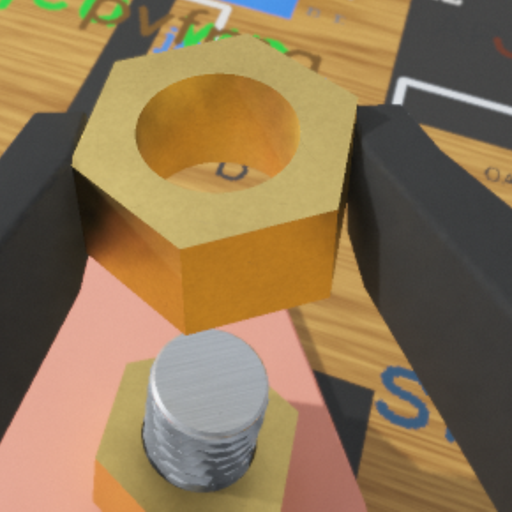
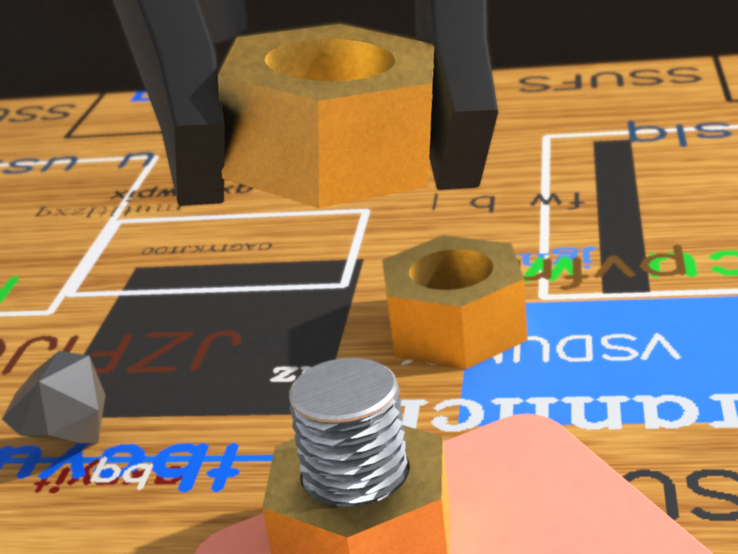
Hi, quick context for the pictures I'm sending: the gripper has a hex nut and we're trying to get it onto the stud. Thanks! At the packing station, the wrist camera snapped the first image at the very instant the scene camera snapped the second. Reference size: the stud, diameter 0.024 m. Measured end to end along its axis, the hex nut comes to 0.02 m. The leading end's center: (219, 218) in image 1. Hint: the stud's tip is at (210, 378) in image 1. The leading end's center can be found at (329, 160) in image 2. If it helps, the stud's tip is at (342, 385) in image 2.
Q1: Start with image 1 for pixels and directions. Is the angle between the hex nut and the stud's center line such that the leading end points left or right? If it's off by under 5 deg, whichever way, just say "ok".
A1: right
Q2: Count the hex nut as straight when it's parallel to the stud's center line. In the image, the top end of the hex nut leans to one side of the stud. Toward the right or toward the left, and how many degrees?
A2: Toward the left, 7°
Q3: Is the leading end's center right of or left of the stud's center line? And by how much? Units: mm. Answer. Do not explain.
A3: 3.6 mm left
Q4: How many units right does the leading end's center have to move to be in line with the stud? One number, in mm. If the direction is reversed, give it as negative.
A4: 3.6
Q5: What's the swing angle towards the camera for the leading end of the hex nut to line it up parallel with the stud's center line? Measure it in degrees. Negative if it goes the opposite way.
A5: 0
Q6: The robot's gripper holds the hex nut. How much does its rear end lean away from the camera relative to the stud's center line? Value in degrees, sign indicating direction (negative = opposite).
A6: 0
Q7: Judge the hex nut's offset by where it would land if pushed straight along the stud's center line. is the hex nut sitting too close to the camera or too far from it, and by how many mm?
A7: too close to the camera, 1.6 mm
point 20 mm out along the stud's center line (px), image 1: (222, 321)
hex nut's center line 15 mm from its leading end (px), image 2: (330, 86)
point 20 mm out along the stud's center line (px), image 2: (330, 303)
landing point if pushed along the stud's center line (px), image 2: (359, 379)
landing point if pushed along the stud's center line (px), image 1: (190, 382)
